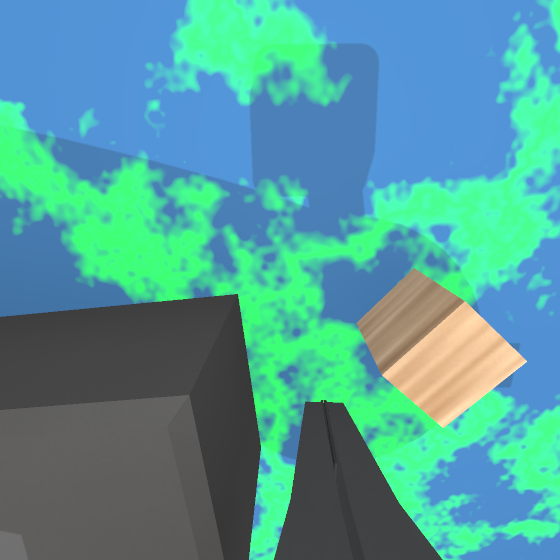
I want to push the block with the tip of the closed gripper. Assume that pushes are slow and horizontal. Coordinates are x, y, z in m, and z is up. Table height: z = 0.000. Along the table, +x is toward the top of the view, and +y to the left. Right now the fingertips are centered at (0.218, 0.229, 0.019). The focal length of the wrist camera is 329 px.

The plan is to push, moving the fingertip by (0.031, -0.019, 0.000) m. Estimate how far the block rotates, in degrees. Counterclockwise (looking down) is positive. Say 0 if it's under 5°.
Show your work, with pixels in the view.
The push goes from (322, 417) to (405, 313).
In the view, it goes mostly up.
The center of mass is at (427, 339). Projected to the push's height, it's at (433, 346).
The push's line passes left of the center of mass.
Pushing up, left of the center of mass, turns it clockwise.
Answer: -54
